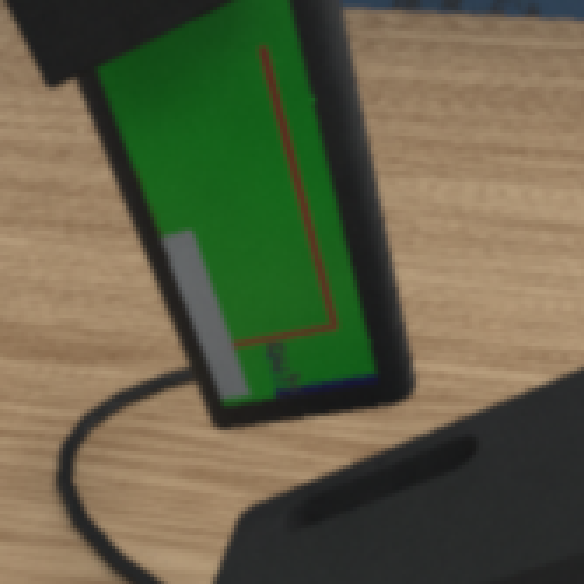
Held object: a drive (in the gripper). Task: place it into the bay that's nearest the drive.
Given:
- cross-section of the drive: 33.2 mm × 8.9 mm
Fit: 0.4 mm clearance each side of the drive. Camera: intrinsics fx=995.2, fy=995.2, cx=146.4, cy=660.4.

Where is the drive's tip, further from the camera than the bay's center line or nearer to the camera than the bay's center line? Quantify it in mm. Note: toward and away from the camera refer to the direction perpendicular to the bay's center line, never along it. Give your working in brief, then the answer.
Tip at [309, 400], bay at [375, 485]
Gap along the axis ≈ 15.8 mm
Pushed straight in, it lands at [356, 477]
Its miss has a component of 17.0 px further from the camera
Scale that way ≈ 2.63 px/mm
Offset = 17.0 / 2.63 = 6.5 mm
Answer: Further, 6.5 mm
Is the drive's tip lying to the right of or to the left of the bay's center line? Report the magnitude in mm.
Left, 2.0 mm
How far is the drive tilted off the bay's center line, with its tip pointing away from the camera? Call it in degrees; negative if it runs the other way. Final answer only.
+17
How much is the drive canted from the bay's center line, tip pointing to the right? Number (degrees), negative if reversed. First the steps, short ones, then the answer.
Tip at [309, 400]
50 mm back along its center line: [214, 82]
If it were straight, that would be at [132, 105]
The difference has a component of 80.4 px to the right
At about 8.08 px/mm, that's 80.4 / 8.08 = 10.0 mm
Its tail end leans asin(10.0 / 50) = 12° that way, so its tip points to the left
Answer: -12
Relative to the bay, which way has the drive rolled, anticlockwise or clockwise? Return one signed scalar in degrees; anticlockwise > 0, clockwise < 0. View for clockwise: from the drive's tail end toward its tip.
-2
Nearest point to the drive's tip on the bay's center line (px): [328, 406]
